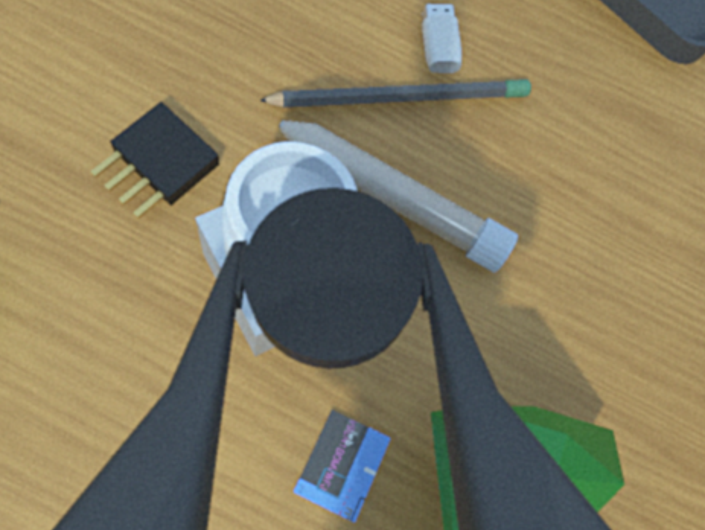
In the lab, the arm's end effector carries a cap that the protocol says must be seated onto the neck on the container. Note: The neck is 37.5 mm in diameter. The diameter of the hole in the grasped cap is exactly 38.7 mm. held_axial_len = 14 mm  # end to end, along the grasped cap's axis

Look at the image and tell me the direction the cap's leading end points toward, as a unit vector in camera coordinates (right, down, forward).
[-0.03, 0.28, 0.96]
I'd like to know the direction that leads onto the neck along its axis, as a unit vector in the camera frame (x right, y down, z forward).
[-0.13, 0.30, 0.95]
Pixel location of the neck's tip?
[293, 200]
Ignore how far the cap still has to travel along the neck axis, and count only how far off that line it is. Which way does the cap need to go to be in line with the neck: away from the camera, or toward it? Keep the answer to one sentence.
It needs to go away from the camera.
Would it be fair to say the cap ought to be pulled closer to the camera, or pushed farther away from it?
pushed
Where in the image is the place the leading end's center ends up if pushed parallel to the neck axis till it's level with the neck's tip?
[327, 296]
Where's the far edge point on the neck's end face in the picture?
[308, 145]
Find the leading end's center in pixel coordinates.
[331, 286]
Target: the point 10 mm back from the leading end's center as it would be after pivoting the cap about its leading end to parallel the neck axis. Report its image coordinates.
[336, 274]
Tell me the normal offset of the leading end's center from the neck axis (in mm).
29.3 mm
